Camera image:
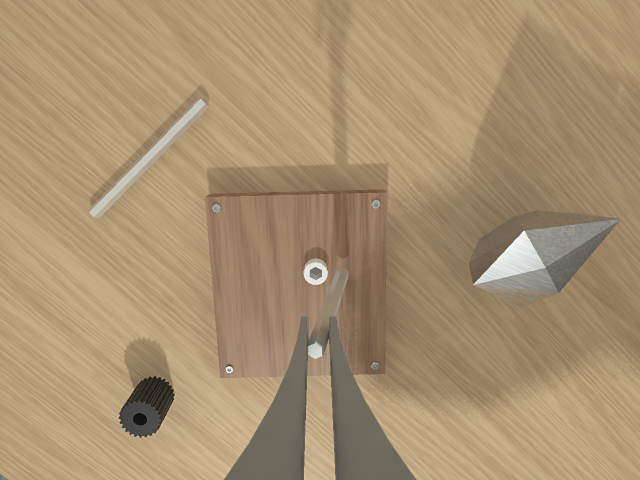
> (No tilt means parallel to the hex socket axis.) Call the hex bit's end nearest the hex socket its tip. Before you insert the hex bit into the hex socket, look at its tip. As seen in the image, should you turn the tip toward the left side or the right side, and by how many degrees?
The left side, 9.4 degrees
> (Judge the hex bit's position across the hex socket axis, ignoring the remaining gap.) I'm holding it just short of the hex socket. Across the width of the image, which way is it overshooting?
To the right.
